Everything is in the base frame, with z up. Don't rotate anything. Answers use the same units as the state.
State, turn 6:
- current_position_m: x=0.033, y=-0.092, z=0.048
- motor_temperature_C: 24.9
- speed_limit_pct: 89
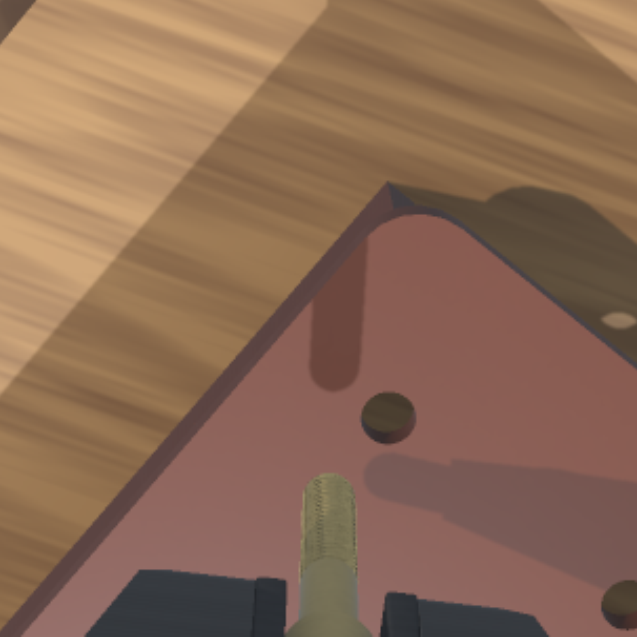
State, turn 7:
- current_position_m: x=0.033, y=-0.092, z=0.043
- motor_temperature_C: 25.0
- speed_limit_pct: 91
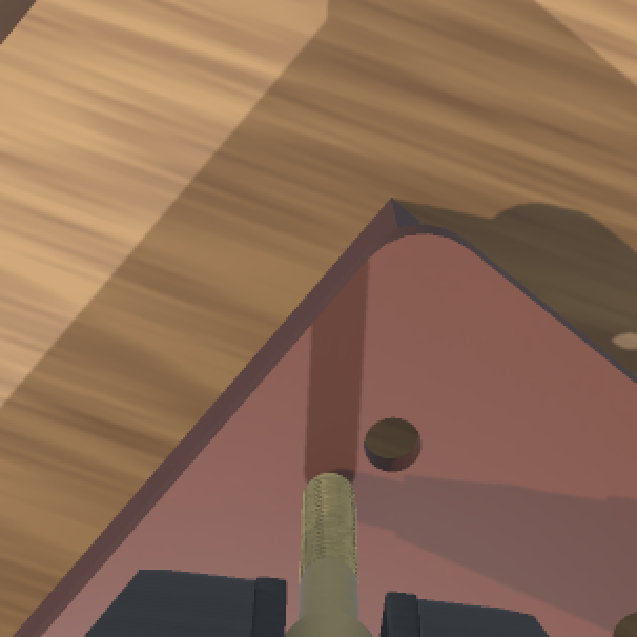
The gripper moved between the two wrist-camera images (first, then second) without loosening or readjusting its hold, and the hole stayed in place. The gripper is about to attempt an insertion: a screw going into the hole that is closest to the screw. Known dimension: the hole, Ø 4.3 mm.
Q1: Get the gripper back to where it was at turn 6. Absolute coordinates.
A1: x=0.033, y=-0.092, z=0.048
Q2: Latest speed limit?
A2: 91%
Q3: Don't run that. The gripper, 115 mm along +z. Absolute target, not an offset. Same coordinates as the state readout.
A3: x=0.033, y=-0.092, z=0.158
